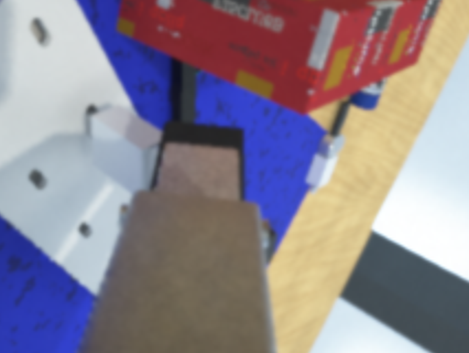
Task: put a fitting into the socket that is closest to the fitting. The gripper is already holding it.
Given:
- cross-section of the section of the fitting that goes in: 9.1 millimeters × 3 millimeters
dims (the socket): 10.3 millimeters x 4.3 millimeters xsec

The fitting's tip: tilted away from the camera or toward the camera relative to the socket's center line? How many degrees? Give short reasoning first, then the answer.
Tip at [89, 123]
50 mm back along its center line: [198, 199]
If it were straight, that would be at [211, 195]
The difference has a component of 8.6 px toward the camera
At about 1.47 px/mm, that's 8.6 / 1.47 = 5.9 mm
Its back end leans asin(5.9 / 50) = 7° that way, so its tip points away from the camera
Final answer: Away, 7°

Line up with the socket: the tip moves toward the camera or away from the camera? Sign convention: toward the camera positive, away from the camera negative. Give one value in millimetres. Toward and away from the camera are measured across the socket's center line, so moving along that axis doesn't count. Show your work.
Tip at [89, 123], socket at [93, 115]
Gap along the axis ≈ 0.6 mm
Pushed straight in, it lands at [87, 122]
Its miss has a component of 1.5 px toward the camera
Scale that way ≈ 1.87 px/mm
Offset = 1.5 / 1.87 = 0.8 mm
Final answer: -0.8

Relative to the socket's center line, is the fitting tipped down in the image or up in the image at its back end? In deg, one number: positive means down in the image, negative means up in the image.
+3
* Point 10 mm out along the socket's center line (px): [115, 127]
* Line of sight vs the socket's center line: 53°
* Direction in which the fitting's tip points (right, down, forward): [-0.67, -0.42, 0.62]
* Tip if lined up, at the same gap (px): [95, 115]
